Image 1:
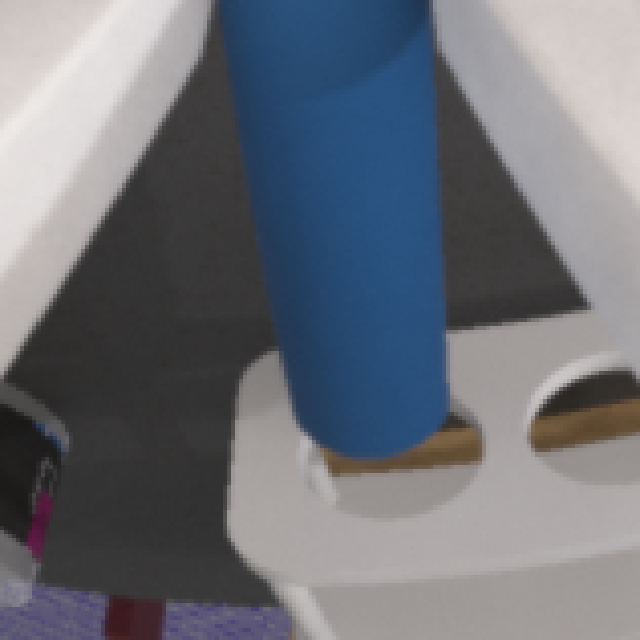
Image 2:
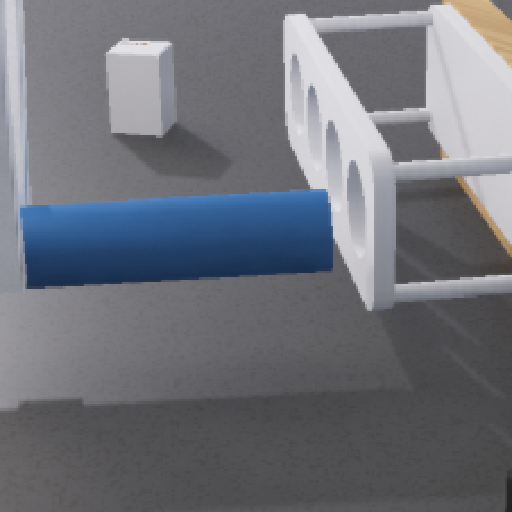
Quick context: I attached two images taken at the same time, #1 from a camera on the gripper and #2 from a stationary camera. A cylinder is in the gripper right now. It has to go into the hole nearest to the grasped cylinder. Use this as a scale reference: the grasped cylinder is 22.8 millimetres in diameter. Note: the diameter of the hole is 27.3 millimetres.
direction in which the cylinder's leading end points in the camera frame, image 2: [1.00, -0.06, 0.05]
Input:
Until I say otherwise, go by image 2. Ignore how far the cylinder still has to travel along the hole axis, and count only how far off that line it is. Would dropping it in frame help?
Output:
No
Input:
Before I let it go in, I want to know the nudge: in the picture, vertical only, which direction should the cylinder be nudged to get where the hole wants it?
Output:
Up
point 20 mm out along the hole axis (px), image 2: [284, 214]
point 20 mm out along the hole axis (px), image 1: [372, 385]
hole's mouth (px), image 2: [356, 208]
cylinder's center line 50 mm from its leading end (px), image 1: [343, 191]
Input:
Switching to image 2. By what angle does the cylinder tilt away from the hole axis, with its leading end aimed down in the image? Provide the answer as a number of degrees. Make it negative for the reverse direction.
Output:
+1
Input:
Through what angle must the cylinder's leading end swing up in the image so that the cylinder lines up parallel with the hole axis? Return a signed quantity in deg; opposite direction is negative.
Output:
+1
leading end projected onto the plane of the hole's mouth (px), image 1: [377, 425]
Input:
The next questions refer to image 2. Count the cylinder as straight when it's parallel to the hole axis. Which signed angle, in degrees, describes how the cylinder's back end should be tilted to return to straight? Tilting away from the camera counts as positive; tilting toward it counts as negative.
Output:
-4°
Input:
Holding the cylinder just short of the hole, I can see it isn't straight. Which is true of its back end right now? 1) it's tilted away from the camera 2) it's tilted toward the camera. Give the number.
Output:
1
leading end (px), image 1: [370, 400]
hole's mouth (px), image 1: [390, 448]
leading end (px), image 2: [328, 230]
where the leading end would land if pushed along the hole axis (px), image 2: [357, 227]
